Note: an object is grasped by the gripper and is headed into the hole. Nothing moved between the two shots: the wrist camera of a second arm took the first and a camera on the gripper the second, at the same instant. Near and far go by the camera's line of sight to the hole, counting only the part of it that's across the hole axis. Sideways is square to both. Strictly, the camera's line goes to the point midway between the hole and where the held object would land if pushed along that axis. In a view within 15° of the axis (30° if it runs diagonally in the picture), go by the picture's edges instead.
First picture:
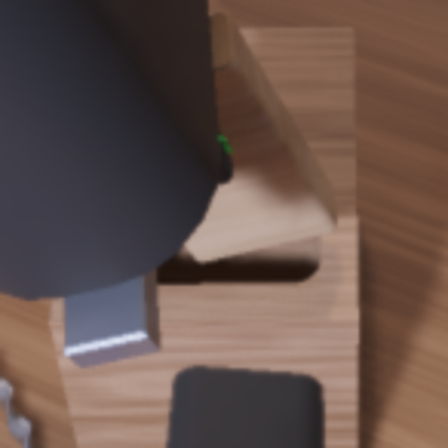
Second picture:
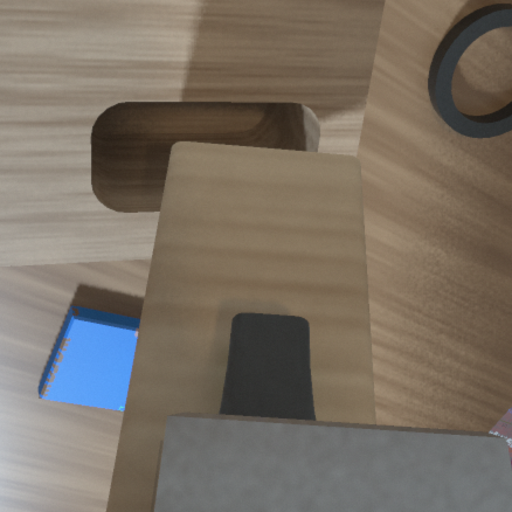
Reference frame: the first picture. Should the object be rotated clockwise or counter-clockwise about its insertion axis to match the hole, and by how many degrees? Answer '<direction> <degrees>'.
clockwise 3.9

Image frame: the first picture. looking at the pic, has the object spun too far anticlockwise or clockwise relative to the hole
anticlockwise

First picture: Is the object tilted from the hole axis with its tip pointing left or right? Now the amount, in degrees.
right, 16.6 degrees

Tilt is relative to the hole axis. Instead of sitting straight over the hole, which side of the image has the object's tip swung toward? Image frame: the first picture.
Right

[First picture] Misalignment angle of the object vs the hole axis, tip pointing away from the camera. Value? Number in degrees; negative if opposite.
14.2

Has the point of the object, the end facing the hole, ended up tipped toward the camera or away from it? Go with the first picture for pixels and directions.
Away from it

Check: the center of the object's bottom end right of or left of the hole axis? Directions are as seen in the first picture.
right

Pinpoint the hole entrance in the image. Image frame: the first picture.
(227, 247)

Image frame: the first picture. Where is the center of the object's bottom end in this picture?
(264, 223)

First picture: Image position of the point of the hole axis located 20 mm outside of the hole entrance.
(220, 174)

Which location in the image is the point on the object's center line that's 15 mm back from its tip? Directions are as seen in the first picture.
(238, 187)

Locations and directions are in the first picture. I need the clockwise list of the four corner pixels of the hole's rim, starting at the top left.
(137, 212), (320, 210), (320, 283), (130, 285)

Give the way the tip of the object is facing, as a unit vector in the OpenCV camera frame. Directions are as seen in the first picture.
[0.30, 0.40, 0.87]

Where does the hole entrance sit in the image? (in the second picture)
(208, 158)

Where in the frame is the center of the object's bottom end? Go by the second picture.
(264, 174)

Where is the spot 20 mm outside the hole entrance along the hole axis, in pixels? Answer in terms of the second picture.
(238, 222)

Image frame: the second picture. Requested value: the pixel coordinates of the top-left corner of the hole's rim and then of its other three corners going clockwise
(90, 101), (325, 102), (309, 206), (91, 214)

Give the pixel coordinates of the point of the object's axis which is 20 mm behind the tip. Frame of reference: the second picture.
(259, 271)

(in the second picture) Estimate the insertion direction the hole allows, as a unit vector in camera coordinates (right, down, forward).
[-0.28, -0.55, 0.79]

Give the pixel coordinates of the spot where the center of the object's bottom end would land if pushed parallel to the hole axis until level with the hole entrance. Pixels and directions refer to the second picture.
(254, 155)

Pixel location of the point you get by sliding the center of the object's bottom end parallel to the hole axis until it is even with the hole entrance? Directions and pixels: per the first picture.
(265, 245)
